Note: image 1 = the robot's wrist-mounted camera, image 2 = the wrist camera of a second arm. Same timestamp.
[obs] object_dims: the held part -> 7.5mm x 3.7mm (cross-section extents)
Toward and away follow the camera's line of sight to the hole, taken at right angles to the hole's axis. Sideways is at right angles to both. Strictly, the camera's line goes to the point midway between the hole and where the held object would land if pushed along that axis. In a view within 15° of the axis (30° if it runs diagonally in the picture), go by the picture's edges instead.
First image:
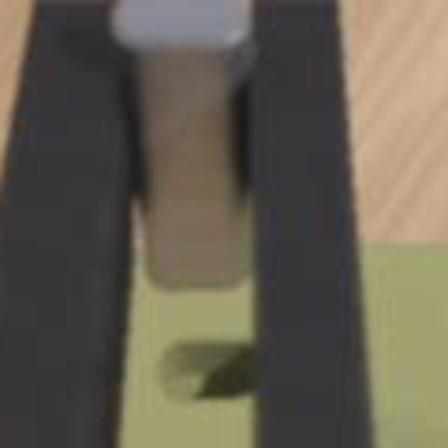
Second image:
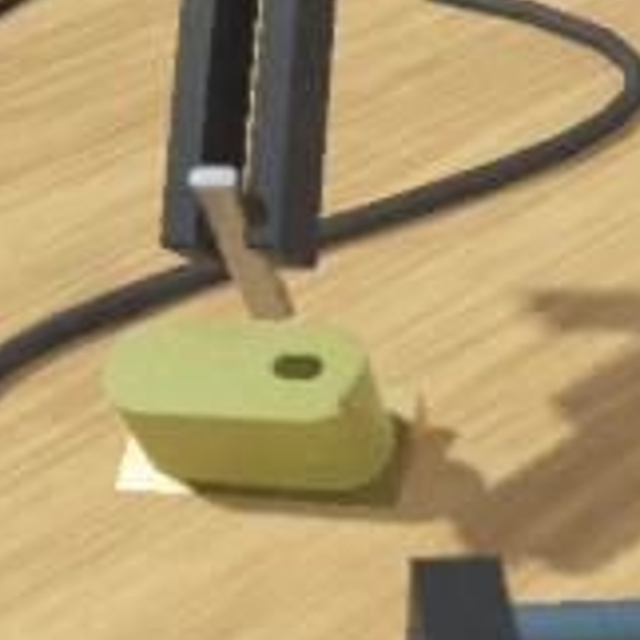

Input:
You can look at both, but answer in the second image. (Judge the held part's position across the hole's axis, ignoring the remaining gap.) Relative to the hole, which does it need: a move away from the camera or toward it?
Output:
away

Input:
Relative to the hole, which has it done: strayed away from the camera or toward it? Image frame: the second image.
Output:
toward
